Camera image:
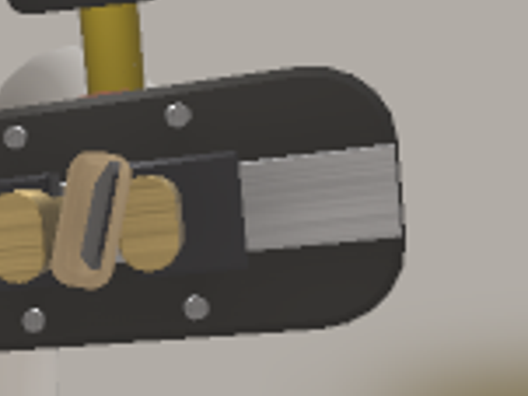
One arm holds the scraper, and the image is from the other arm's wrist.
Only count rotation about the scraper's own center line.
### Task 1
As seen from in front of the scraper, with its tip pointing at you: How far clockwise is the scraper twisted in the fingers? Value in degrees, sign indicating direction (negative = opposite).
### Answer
16
